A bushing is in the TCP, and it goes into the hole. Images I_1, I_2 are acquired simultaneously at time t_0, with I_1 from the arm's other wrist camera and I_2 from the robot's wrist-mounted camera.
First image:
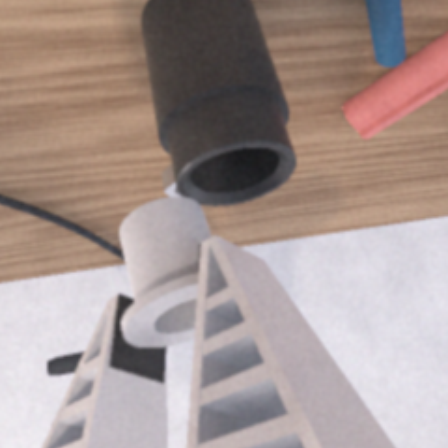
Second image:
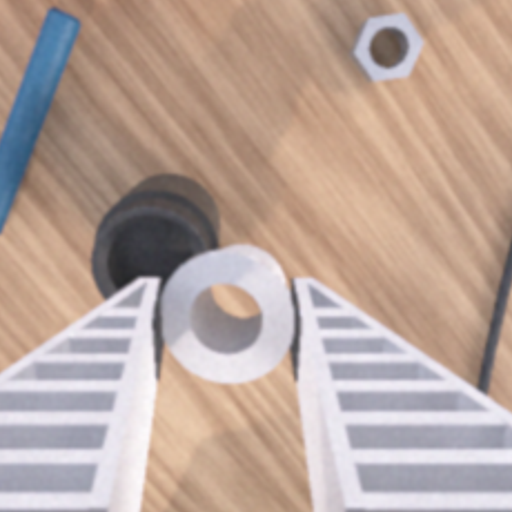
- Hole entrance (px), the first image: (237, 177)
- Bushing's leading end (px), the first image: (161, 223)
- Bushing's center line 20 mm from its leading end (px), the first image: (185, 306)
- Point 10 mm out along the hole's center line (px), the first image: (248, 220)
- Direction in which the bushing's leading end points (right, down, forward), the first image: [-0.32, -0.69, 0.65]
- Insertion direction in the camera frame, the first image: [-0.21, -0.79, 0.58]
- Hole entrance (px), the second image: (150, 266)
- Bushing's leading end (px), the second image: (242, 286)
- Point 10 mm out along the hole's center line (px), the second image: (144, 278)
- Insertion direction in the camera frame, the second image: [0.00, -0.25, 0.97]
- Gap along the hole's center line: 1.7 mm
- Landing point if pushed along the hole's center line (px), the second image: (242, 284)
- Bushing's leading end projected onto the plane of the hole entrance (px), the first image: (160, 216)
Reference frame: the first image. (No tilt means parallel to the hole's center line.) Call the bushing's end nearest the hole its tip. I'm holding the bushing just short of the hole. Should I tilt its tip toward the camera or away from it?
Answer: Toward the camera.
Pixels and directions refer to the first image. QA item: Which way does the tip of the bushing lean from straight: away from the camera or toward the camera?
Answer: The tip leans 6° away from the camera.
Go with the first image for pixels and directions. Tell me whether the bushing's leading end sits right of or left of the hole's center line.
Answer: Left
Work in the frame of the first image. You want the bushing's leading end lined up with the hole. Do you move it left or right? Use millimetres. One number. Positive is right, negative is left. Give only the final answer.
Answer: 18.1
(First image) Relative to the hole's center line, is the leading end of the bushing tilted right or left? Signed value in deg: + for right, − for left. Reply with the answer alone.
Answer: -7
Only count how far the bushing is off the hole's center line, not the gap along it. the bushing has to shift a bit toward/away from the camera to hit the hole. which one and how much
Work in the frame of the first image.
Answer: toward, 10.5 mm
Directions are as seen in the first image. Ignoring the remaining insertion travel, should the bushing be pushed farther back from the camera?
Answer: No.
